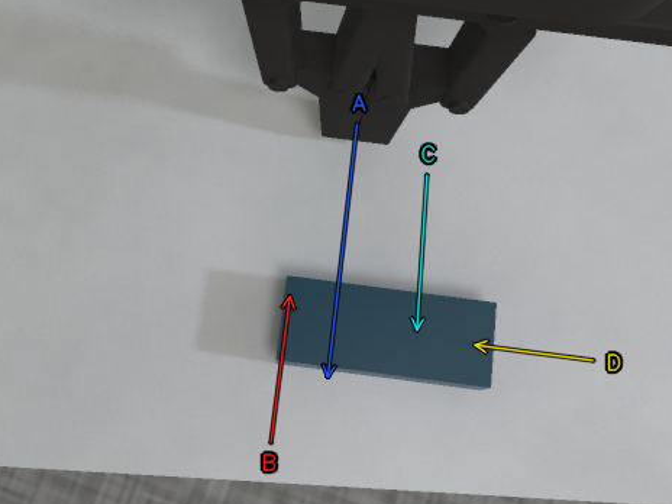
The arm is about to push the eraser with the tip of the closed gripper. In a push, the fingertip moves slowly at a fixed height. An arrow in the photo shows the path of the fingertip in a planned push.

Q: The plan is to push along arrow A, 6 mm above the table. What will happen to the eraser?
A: It slides, and turns counterclockwise by about 45° (seen from above).
